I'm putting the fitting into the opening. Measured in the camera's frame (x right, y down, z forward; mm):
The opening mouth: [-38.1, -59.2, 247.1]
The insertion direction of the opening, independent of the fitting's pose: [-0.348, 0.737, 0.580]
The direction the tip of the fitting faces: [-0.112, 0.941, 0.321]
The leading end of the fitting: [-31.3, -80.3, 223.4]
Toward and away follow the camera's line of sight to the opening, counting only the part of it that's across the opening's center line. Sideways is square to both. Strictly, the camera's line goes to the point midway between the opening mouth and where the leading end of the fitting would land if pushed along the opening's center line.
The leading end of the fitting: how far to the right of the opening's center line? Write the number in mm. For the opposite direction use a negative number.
-4.5

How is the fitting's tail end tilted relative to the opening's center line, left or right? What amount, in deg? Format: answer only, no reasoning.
13° left

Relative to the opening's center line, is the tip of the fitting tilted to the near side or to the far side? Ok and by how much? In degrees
20° to the near side

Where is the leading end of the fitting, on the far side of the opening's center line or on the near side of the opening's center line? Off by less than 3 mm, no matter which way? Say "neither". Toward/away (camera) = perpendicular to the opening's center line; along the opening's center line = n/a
near side
